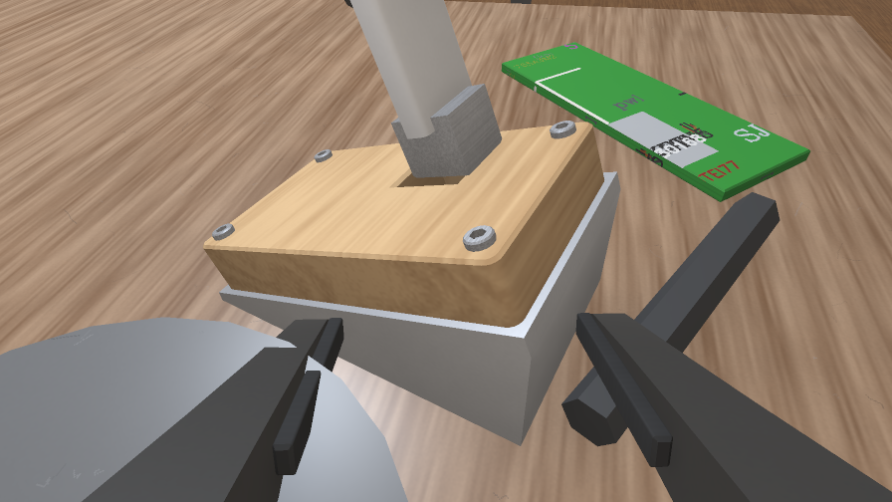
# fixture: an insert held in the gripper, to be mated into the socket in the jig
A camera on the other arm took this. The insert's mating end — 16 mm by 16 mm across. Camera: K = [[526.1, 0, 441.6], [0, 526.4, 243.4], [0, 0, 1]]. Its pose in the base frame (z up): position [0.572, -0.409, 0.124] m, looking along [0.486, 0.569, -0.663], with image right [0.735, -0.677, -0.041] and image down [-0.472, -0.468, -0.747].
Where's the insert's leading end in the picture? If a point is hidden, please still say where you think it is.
(458, 160)
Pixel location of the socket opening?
(443, 164)
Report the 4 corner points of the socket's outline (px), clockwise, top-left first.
(393, 185), (432, 149), (492, 142), (456, 182)
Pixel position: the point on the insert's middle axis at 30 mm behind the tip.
(411, 32)
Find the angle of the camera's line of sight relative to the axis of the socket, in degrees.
68.8 degrees
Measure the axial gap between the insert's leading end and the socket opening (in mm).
0.2 mm
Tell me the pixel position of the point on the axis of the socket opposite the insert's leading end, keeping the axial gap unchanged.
(442, 163)
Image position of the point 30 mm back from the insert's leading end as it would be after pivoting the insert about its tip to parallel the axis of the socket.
(412, 32)
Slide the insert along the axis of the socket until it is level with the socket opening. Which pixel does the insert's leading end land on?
(459, 160)
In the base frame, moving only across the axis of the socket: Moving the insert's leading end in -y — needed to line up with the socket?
no
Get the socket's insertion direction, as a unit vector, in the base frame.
[0.10, -0.33, -0.94]
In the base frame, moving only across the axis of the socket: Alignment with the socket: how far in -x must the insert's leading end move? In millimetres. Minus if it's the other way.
2.2
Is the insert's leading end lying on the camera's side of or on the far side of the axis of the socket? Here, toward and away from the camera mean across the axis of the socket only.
camera's side
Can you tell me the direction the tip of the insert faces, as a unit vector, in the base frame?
[0.11, -0.33, -0.94]
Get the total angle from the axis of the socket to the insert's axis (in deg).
0.3 degrees
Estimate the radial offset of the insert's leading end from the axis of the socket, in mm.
4.1 mm
